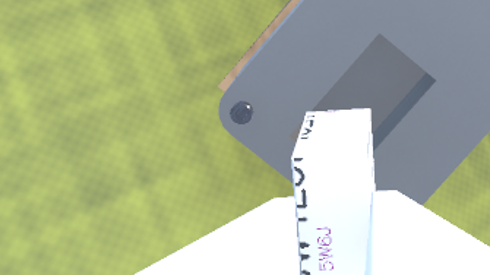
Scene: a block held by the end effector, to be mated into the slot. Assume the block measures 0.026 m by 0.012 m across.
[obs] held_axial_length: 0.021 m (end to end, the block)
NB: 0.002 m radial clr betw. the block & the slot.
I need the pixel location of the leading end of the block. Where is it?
(342, 174)

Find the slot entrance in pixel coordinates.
(362, 109)

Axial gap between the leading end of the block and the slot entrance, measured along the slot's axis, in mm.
15.9 mm

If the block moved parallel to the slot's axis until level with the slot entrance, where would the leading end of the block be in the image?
(347, 141)

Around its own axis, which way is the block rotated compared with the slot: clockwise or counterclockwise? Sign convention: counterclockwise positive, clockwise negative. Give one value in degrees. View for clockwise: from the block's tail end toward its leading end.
43.8

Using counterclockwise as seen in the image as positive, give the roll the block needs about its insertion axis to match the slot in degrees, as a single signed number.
-43.8

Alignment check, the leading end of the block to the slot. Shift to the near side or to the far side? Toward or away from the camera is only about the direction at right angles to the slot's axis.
Near side

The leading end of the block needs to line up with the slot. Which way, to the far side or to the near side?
Near side

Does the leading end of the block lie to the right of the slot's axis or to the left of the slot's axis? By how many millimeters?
Left, 2.3 mm

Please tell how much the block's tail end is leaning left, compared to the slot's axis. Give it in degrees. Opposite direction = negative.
0.0

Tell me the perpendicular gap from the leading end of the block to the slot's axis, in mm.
7.9 mm
